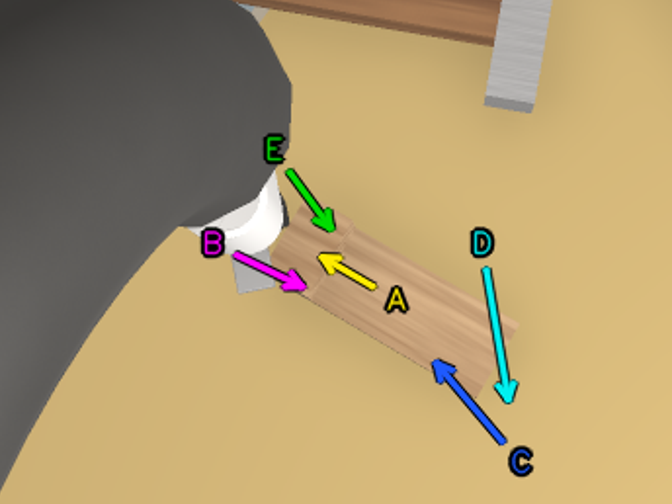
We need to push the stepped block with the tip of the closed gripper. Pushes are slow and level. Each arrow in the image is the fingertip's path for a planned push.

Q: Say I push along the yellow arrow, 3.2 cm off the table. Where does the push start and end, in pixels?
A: From [373, 286] to [322, 257]

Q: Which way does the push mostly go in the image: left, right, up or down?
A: left

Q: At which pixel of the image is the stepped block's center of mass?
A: [371, 286]

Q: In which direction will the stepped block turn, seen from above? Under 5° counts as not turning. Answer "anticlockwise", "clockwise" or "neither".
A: neither
